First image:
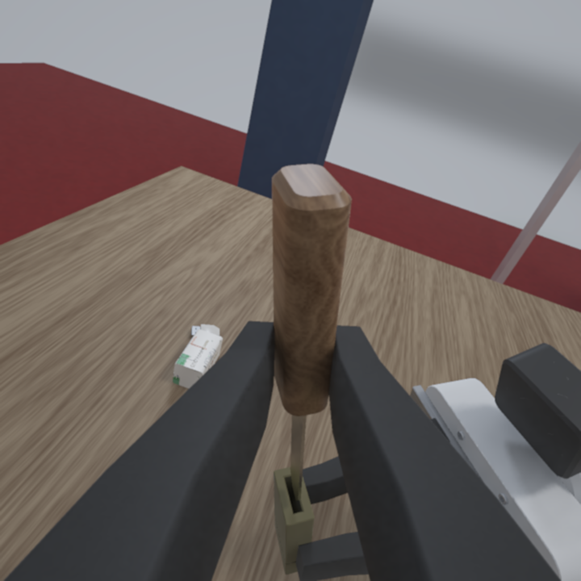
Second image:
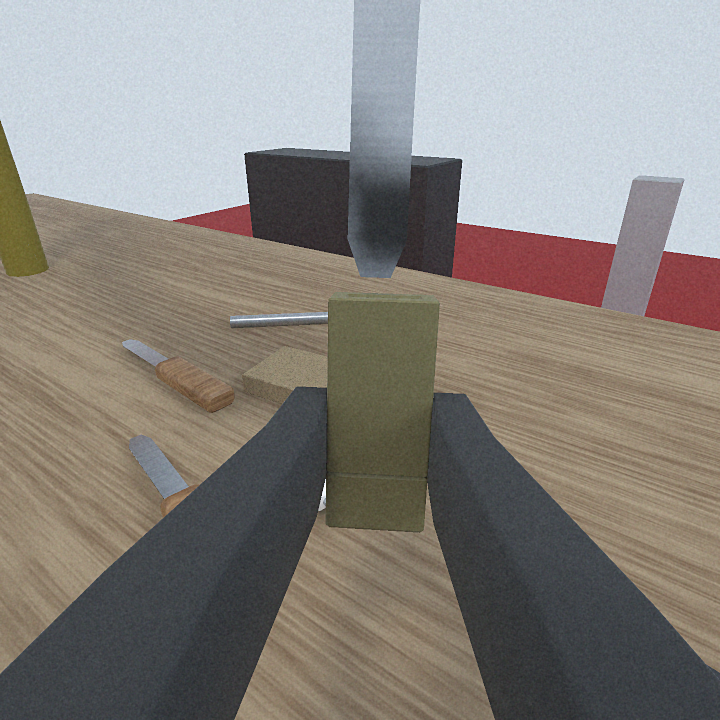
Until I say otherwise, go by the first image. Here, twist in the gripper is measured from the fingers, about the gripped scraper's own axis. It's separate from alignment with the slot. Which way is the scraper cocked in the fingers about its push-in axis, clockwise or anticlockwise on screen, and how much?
anticlockwise, 17°
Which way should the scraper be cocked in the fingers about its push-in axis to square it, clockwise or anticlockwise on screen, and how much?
clockwise, 17°
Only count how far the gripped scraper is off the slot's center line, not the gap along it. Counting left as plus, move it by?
1 mm
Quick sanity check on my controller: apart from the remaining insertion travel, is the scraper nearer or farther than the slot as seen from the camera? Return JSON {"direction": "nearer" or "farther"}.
{"direction": "nearer"}
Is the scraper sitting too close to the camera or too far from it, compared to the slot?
Too close
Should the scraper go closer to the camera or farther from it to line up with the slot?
Farther
